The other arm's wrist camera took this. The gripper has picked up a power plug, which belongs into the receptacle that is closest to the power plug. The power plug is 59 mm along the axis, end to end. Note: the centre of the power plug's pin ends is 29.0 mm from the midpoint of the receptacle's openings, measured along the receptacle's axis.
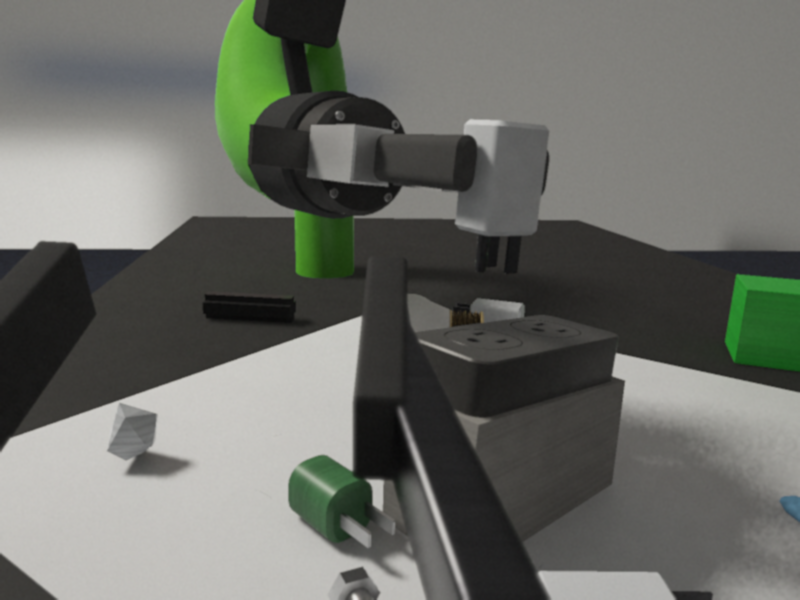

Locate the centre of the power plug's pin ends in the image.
(490, 270)
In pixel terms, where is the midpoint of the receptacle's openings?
(483, 338)
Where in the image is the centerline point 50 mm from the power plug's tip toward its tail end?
(504, 147)
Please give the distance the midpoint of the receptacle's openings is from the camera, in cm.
27.1 cm
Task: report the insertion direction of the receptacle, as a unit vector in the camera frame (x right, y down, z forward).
[-0.09, 0.98, 0.20]
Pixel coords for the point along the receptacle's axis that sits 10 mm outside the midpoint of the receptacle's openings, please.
(486, 315)
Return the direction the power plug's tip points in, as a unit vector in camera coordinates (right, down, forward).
[-0.08, 0.97, 0.25]
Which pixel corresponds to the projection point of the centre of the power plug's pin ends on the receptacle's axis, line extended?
(491, 271)
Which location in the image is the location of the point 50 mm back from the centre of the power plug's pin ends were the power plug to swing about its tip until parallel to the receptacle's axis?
(506, 147)
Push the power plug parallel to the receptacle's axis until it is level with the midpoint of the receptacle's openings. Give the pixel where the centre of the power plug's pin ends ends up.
(482, 338)
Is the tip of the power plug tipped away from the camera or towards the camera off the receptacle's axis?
away
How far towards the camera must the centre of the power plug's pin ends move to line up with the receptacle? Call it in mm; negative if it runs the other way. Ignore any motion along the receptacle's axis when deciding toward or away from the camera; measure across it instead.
0.7
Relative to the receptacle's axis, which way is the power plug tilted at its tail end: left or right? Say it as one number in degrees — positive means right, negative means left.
-0.7
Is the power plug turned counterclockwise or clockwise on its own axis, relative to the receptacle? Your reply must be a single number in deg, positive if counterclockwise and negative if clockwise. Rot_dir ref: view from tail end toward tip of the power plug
-8.5
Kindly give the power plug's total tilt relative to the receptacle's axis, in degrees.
3.0 degrees
